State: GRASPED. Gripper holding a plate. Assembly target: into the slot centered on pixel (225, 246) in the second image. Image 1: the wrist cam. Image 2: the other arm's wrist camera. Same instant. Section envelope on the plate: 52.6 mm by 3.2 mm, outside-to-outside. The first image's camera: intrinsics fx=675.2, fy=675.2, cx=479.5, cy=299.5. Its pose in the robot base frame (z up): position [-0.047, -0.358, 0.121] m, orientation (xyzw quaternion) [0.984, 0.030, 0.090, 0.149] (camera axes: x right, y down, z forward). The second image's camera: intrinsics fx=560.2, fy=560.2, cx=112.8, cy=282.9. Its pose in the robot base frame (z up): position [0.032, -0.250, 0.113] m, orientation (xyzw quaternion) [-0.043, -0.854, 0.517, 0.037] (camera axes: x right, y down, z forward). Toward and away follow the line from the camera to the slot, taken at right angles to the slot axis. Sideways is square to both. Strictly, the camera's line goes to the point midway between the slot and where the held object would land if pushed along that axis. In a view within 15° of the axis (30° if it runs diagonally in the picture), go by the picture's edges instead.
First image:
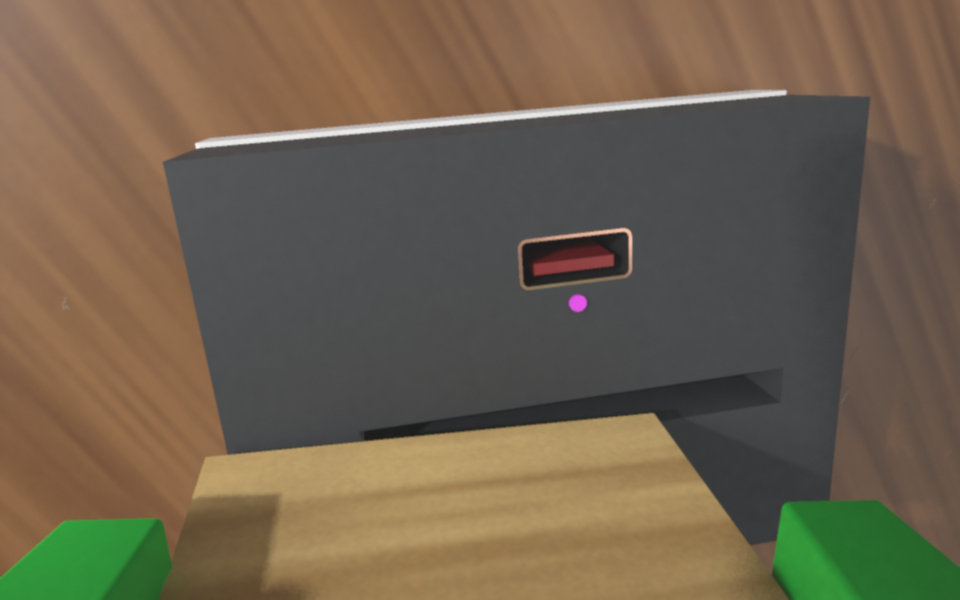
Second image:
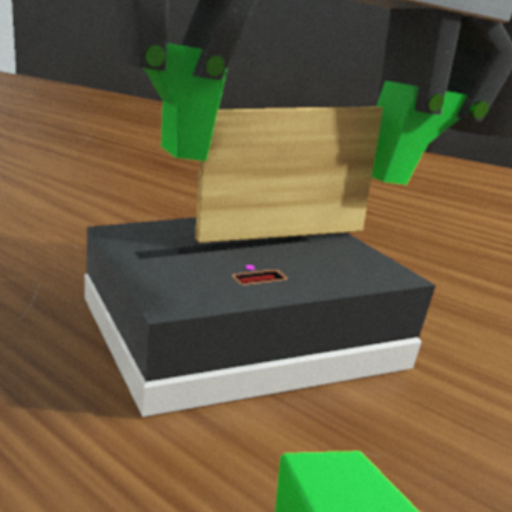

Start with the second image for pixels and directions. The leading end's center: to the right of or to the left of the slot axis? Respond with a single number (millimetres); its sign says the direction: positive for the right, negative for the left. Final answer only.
15
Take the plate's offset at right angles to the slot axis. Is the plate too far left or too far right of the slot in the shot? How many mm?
Right, 15 mm
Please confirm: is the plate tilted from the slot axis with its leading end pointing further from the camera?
no
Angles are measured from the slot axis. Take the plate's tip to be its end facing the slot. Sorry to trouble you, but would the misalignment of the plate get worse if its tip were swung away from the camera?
No
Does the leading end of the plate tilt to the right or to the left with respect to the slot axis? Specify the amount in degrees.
right, 2.7 degrees
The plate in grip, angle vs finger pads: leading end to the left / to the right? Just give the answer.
right
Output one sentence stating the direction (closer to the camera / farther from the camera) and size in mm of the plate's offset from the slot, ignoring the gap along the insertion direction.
The plate is 9 mm farther from the camera.
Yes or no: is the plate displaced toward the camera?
No
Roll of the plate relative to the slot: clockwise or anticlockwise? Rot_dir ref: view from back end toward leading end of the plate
clockwise
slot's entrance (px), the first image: (581, 416)
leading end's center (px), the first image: (441, 444)
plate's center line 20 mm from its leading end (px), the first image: (466, 573)
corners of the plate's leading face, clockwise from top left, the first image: (205, 456), (653, 412), (650, 434), (210, 479)
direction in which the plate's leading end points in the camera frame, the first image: [-0.17, -0.40, 0.90]
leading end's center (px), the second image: (280, 234)
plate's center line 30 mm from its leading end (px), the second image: (292, 131)
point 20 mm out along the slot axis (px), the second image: (233, 179)
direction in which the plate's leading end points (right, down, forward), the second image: [0.00, 0.93, 0.37]
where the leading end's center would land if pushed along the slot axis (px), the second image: (279, 241)
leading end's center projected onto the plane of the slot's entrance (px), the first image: (439, 436)
